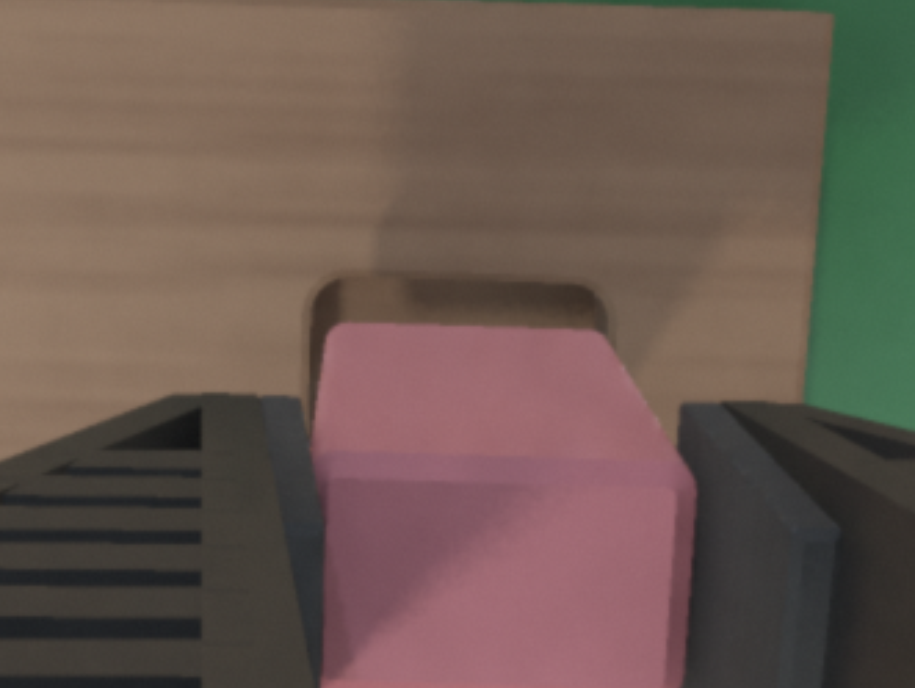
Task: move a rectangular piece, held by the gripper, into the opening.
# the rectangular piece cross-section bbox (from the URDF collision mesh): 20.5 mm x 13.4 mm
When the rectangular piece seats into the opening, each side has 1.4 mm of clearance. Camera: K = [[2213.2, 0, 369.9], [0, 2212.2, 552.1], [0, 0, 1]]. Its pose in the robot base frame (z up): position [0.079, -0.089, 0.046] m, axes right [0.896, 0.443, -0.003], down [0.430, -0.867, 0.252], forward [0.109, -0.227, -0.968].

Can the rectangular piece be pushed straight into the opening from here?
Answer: Yes. It's lined up and straight, so slide it straight in.

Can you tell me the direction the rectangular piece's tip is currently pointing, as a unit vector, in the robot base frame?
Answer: [0.00, 0.00, -1.00]

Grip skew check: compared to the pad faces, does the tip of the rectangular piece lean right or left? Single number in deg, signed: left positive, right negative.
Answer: -4

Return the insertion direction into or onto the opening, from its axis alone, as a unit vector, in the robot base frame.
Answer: [0.00, 0.00, -1.00]

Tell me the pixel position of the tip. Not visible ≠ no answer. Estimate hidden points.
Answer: (464, 414)

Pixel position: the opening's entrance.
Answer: (457, 384)

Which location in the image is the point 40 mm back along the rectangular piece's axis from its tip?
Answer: (491, 551)

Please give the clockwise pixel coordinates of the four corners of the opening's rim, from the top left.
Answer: (311, 276), (611, 285), (599, 489), (306, 480)

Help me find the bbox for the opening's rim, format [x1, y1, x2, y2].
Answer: [306, 276, 611, 489]

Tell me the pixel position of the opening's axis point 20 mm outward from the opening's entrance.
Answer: (467, 434)

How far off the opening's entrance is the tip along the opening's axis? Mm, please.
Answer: Unclear from nearly end-on: probably 8 to 27 mm. A side view would help.

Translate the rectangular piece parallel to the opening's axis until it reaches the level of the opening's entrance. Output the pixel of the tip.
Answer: (457, 383)

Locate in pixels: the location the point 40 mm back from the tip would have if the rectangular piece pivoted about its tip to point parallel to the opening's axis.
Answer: (491, 552)
